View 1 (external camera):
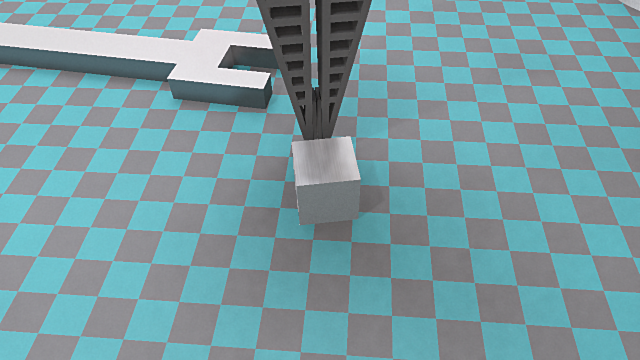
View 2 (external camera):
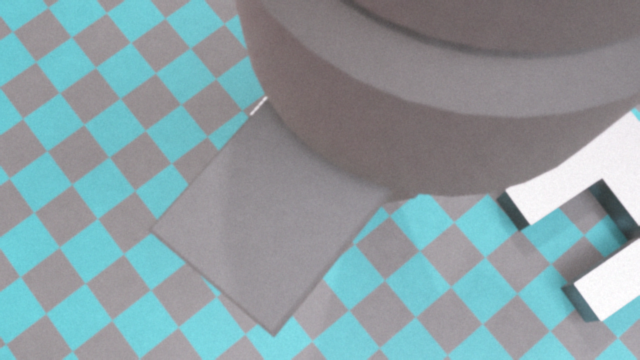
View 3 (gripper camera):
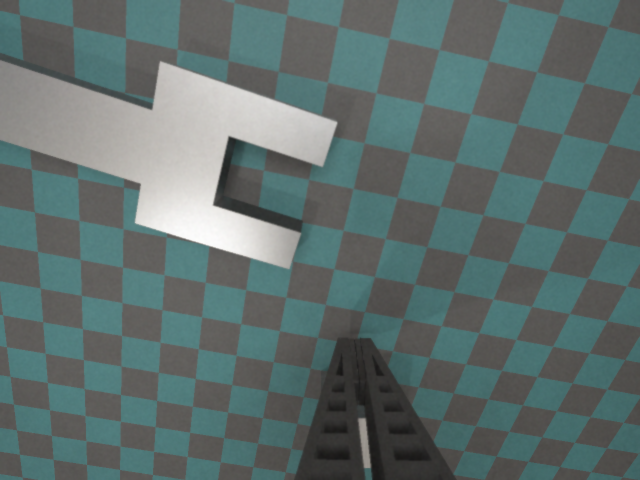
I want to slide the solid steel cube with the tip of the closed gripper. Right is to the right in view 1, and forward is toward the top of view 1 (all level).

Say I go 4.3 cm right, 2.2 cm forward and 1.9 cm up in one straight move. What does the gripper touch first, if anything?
Nothing
